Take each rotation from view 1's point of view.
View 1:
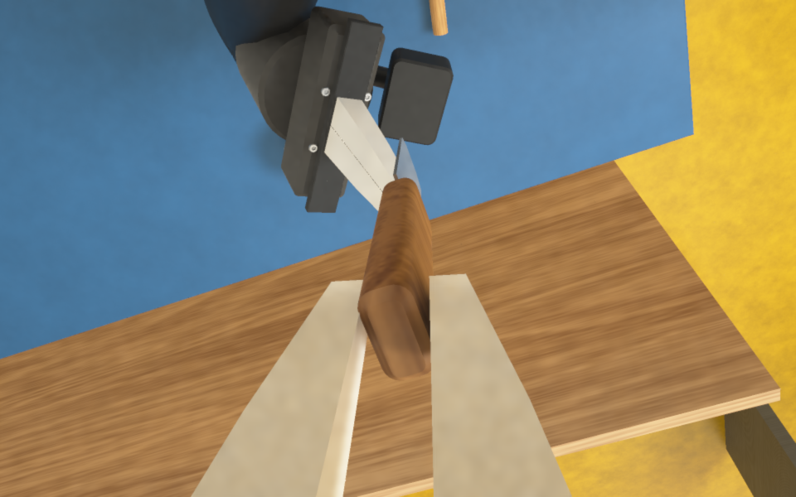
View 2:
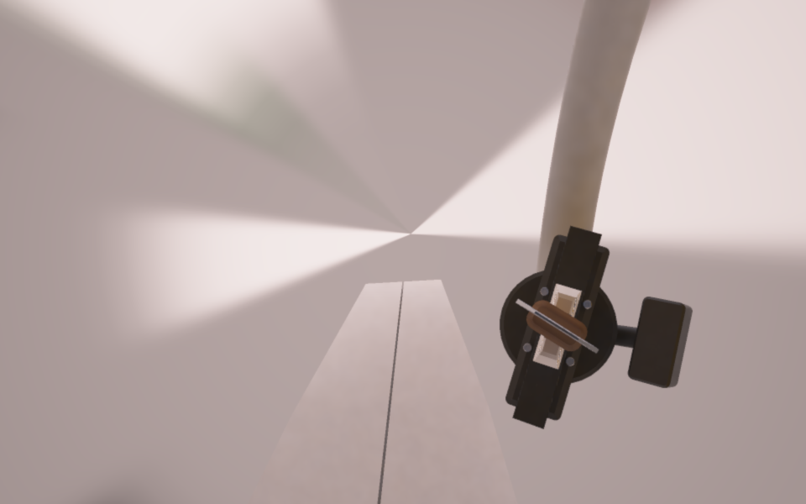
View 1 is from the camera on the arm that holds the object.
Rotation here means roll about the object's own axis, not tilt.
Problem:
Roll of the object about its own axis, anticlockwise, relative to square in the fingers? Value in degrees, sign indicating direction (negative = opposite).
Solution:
+15
